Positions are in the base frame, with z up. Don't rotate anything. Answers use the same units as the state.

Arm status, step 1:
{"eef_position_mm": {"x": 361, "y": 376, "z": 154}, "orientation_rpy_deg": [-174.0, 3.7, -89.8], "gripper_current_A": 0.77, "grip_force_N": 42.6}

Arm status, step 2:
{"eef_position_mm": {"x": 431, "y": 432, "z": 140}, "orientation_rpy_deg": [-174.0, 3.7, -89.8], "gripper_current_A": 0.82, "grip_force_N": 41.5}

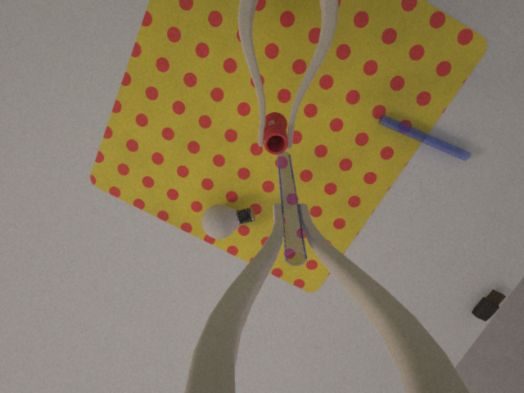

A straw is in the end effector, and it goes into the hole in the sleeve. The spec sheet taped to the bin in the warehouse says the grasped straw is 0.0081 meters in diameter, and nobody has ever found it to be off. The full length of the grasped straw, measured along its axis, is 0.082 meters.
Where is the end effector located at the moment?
{"x": 431, "y": 432, "z": 140}
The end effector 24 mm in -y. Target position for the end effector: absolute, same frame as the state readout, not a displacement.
{"x": 431, "y": 408, "z": 140}
